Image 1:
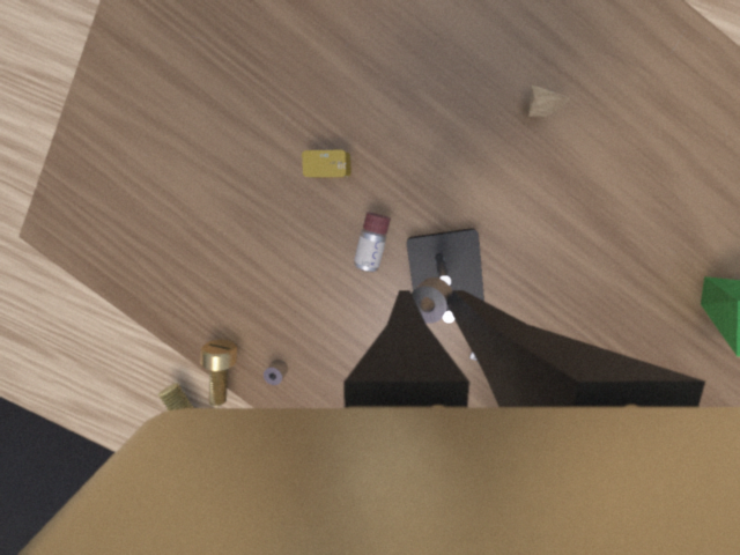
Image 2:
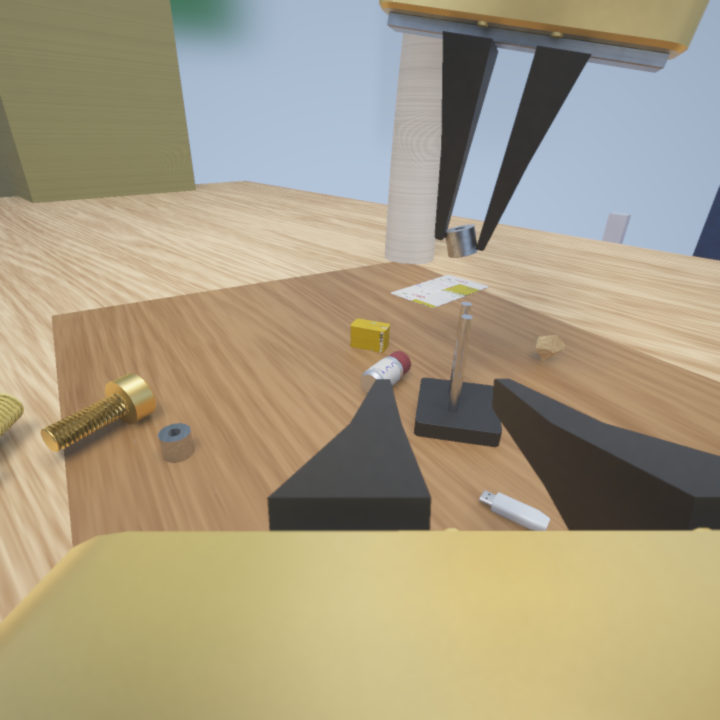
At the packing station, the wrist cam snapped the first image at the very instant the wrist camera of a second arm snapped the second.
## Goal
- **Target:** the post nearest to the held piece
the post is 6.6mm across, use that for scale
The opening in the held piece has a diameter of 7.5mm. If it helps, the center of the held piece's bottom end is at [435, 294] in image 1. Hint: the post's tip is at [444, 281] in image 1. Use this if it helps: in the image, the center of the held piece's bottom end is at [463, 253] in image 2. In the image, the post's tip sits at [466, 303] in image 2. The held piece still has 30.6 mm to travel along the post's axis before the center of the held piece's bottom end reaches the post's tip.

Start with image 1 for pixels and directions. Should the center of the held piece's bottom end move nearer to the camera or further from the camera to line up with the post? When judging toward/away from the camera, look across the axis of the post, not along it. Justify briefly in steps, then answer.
Image 1: leading end at [435, 294], post at [444, 281]
Image 2: leading end at [463, 253], post at [466, 303]
Let g be the gap along the axis, d the offset away from image 1's camera, and s the offset to the right in image 1
s ≈ -6.1 mm
In image 1 it looks 5.2 mm out along the axis: 0.29 g + 0.96 d + 0.05 s = 5.2
In image 2 it looks 29.7 mm out along the axis: 0.94 g - 0.34 d + 0.04 s = 29.7
Solving: g = 30.6 mm, d = -3.5 mm
Answer: further
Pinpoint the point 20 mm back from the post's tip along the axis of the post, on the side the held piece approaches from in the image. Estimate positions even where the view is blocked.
[447, 292]
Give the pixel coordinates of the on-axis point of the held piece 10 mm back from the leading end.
[430, 301]
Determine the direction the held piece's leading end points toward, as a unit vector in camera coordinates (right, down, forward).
[0.42, -0.26, 0.87]
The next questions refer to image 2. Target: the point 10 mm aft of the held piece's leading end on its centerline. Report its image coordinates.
[460, 237]
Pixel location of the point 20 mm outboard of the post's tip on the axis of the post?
[471, 273]
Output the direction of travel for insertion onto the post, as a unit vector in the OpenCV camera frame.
[-0.03, 0.88, 0.47]
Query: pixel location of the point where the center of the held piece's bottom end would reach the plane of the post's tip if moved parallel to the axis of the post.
[456, 301]
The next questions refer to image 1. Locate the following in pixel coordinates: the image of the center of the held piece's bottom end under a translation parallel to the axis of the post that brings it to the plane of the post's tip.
[433, 277]
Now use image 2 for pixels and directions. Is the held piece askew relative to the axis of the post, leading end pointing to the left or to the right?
right
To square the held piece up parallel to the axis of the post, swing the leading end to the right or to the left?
left
